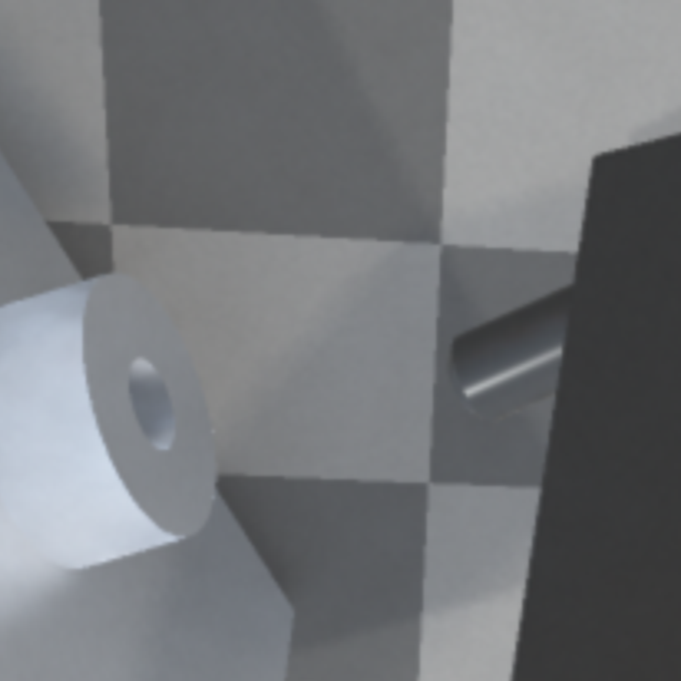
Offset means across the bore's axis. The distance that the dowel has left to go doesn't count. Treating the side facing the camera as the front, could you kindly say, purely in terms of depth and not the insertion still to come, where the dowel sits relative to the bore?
In front of it
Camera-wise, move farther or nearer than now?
Farther
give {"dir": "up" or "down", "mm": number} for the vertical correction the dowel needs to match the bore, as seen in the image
{"dir": "up", "mm": 5.0}
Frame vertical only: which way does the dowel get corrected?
Toward the top
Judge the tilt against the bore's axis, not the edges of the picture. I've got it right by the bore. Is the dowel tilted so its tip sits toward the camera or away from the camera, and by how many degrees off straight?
Tip away from the camera, 6.5°
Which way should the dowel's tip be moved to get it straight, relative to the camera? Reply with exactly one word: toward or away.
toward
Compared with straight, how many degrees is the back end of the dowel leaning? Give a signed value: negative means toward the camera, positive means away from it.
-6.5°
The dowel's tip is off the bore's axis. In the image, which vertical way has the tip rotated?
Down
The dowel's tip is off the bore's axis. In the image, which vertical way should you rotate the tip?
Up
